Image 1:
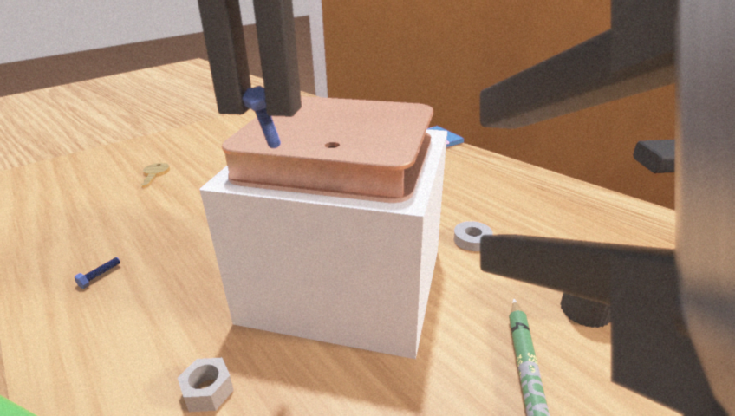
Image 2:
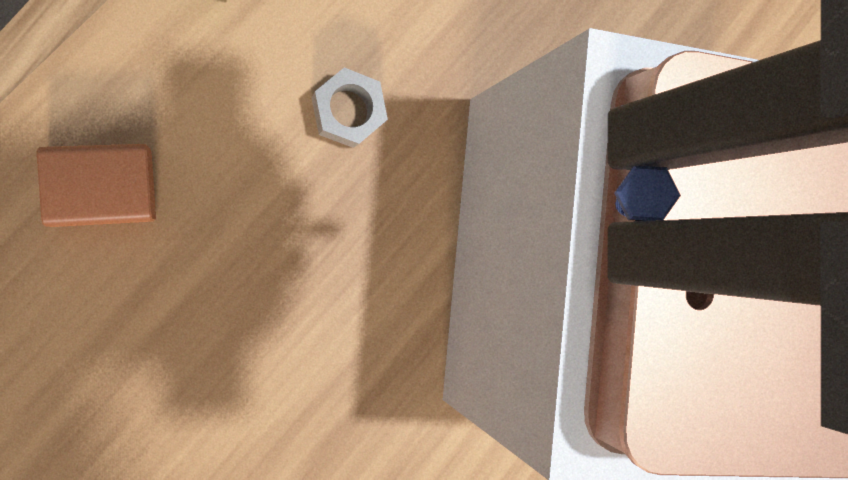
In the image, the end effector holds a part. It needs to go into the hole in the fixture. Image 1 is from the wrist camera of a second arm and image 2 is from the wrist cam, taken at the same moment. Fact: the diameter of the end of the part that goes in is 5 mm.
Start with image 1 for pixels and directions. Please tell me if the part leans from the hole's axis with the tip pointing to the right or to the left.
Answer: Right
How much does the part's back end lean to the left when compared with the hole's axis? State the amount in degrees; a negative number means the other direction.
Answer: 8
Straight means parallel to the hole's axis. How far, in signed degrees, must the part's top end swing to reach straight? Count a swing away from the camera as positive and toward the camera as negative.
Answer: +23°
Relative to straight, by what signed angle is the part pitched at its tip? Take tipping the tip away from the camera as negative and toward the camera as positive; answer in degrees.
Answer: -23°
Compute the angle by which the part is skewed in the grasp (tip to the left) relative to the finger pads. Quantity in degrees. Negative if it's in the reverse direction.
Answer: -1
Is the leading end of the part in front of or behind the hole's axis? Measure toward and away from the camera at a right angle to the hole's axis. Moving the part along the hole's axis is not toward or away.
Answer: In front
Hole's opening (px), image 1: (332, 145)
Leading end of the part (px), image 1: (274, 144)
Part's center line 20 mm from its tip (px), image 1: (259, 103)
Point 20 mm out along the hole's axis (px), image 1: (329, 97)
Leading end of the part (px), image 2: (629, 203)
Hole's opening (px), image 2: (699, 293)
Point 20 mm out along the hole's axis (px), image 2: (774, 302)
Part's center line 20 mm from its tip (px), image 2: (645, 195)
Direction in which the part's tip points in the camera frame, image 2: [0.16, 0.01, 0.99]
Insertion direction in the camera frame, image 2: [-0.25, 0.00, 0.97]
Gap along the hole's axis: 8.3 mm
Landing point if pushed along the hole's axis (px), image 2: (606, 205)
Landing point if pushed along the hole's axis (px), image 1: (277, 164)
